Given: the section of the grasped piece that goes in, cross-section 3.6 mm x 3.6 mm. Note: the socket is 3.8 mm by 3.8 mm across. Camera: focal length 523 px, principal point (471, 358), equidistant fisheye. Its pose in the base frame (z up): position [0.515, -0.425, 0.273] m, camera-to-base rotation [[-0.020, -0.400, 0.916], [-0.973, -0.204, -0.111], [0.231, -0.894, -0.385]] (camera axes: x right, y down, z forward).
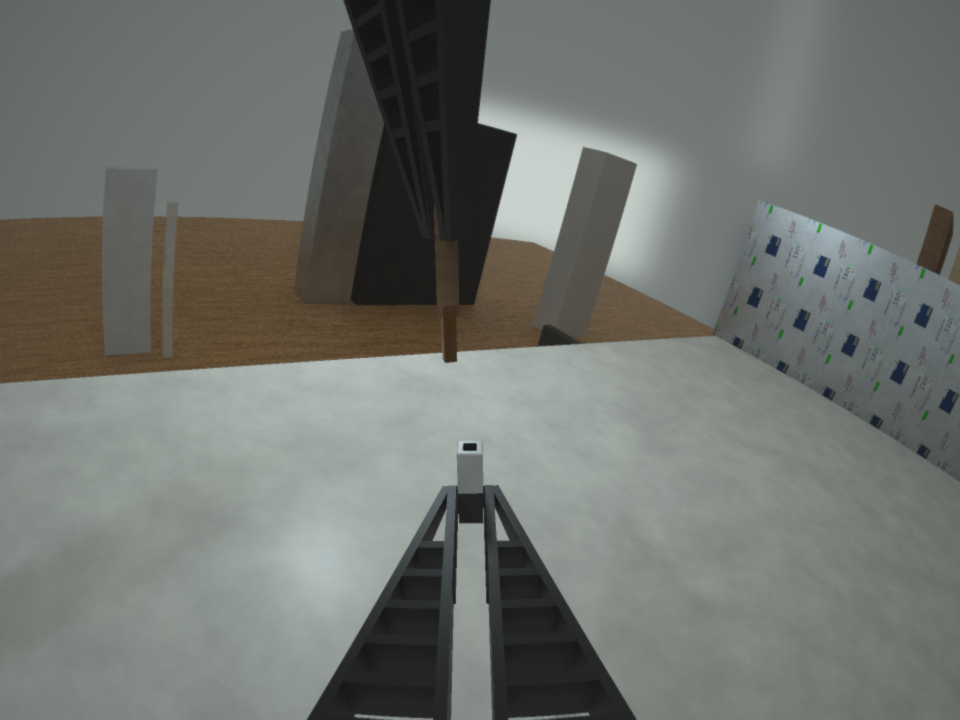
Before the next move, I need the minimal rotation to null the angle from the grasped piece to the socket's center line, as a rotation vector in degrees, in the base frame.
[0, 0, 0]

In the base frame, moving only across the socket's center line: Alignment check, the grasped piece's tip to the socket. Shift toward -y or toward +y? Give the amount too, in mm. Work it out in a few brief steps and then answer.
Move to the right ≈ 5.0 mm, along [0.01, -0.97, 0.24]
Move away from the viewer ≈ -5.5 mm, along [1.00, 0.01, 0.00]
y: 5.0 × -0.97 + -5.5 × 0.01 = -4.9 mm
So: 4.9 mm -y

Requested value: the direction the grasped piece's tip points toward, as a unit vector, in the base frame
[0.00, -0.24, -0.97]

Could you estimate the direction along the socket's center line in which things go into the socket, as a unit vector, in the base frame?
[0.00, -0.24, -0.97]

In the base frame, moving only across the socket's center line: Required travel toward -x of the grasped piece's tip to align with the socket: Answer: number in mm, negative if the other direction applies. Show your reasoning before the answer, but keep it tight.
Move to the right ≈ 5.0 mm, along [0.01, -0.97, 0.24]
Move away from the viewer ≈ -5.5 mm, along [1.00, 0.01, 0.00]
x: 5.0 × 0.01 + -5.5 × 1.0 = -5.4 mm
So: 5.4

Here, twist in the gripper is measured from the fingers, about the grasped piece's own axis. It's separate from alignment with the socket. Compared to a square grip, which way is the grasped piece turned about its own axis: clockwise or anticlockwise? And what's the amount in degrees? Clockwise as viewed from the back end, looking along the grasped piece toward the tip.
Can't tell exactly from this view: probably between 46° clockwise and 11° clockwise. A closer look or another angle would help.

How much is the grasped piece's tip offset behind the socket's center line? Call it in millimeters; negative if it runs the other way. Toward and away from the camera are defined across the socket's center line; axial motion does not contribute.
5.5

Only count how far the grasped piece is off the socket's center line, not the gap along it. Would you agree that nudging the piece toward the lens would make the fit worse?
No

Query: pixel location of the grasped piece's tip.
(449, 360)

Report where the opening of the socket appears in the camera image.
(469, 446)

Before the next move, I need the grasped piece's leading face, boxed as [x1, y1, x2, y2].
[442, 357, 457, 363]

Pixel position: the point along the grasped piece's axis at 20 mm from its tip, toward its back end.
(447, 290)

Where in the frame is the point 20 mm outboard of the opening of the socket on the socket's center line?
(468, 384)

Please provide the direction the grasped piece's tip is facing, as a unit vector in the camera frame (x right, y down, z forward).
[0.01, 0.92, 0.40]

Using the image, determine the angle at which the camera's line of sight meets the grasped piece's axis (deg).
66

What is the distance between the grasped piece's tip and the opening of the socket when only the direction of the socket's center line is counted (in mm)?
25.0

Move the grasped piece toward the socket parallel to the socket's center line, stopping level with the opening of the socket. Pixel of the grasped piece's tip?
(452, 437)

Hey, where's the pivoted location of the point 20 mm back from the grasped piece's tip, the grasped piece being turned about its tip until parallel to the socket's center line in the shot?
(447, 290)
